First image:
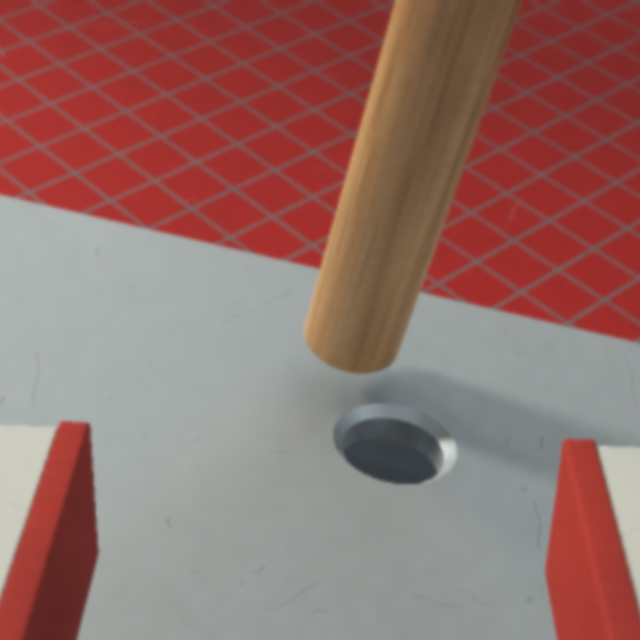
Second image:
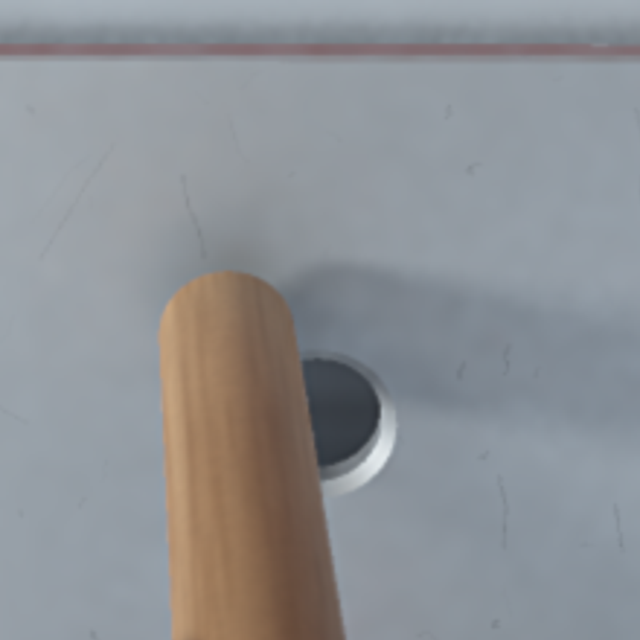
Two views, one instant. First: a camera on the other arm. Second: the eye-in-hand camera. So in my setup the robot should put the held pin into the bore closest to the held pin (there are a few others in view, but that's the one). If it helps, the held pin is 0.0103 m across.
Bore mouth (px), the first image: [394, 442]
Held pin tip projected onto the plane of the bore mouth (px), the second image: [228, 312]
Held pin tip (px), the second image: [226, 333]

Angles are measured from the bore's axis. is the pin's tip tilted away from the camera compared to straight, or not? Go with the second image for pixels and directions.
no
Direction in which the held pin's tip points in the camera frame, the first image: [-0.17, 0.66, 0.74]
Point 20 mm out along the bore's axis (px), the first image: [434, 279]
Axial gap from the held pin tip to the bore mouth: 5 mm
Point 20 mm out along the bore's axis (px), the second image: [316, 534]
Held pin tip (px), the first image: [351, 338]

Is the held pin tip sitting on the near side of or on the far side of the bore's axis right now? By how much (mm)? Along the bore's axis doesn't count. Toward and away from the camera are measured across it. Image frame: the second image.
Near side, 9 mm
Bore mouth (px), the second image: [316, 425]
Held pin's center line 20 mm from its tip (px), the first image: [399, 187]
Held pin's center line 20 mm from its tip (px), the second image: [240, 466]

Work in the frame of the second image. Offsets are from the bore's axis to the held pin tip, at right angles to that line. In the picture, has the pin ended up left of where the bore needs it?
Yes

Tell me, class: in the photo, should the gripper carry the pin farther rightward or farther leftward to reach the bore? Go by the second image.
It should carry it farther rightward.
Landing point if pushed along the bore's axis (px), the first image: [344, 374]

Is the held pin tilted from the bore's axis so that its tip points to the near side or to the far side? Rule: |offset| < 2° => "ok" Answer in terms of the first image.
Far side

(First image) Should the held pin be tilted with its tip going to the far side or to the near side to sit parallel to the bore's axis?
Near side
